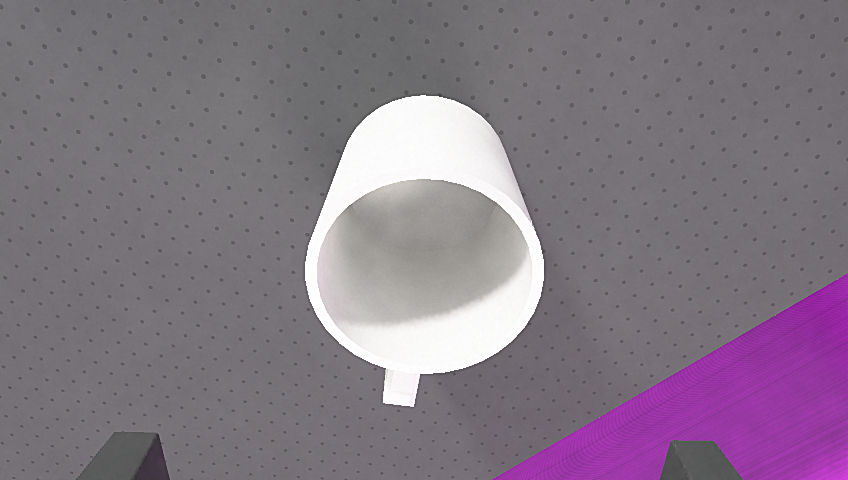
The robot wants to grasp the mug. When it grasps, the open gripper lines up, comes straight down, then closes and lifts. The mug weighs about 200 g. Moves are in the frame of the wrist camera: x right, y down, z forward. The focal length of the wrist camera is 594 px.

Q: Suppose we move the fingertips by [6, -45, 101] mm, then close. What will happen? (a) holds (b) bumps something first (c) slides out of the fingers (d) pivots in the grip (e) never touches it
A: a

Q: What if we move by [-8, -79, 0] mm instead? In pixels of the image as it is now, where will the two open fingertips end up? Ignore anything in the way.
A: [127, 86] and [619, 96]

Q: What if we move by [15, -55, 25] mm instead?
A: [274, 210] and [682, 217]

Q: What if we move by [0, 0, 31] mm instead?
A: [219, 424] and [612, 430]

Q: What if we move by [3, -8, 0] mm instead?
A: [184, 432] and [676, 440]
